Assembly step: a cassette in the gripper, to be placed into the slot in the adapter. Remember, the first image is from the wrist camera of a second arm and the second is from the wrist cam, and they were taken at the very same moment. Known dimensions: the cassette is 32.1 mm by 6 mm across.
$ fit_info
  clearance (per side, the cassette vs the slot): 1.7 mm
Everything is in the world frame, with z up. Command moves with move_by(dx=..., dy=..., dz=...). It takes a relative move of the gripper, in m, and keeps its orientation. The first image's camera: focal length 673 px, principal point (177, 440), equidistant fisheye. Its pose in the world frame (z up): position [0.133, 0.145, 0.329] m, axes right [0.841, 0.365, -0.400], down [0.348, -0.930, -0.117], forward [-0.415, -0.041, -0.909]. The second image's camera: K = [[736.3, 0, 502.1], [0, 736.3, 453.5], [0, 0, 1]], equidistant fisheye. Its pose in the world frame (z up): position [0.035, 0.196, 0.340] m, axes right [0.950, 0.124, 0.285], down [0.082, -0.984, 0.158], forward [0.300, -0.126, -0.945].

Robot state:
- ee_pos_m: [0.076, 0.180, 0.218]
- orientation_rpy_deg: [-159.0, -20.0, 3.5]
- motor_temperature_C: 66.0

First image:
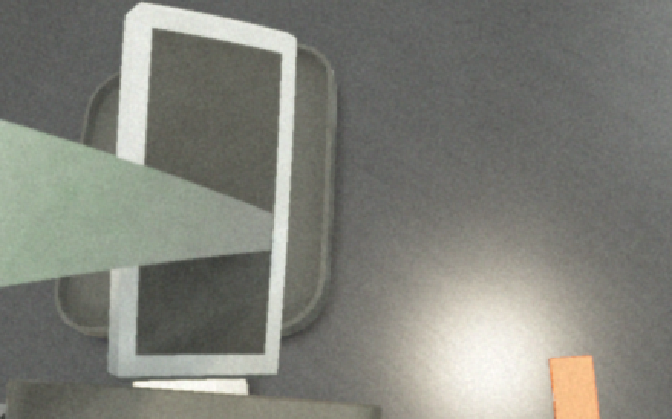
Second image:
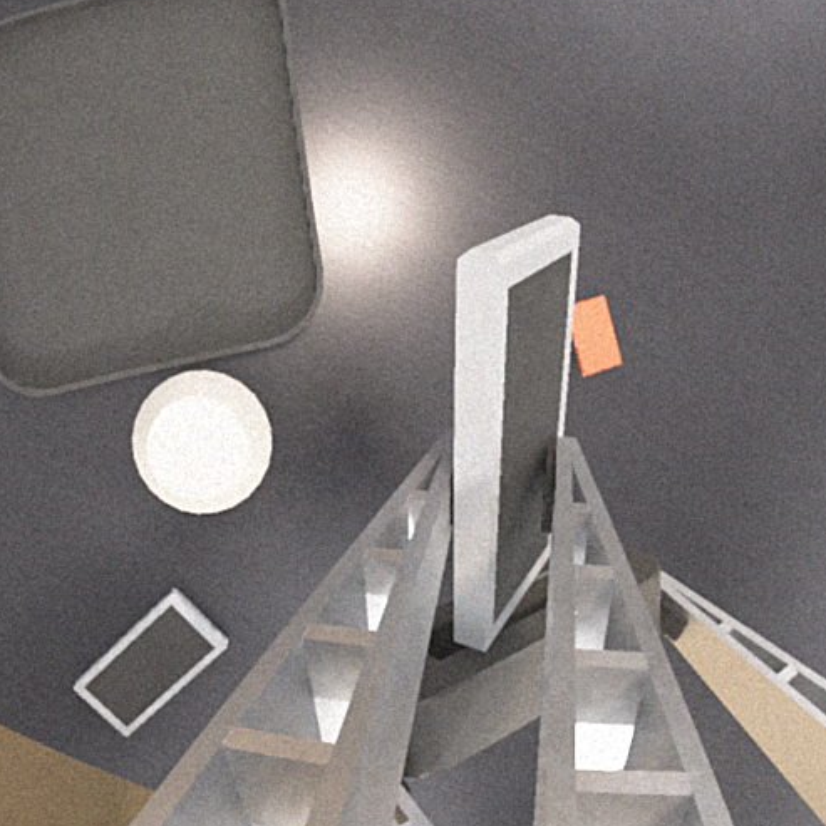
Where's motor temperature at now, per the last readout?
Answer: 66.0 C
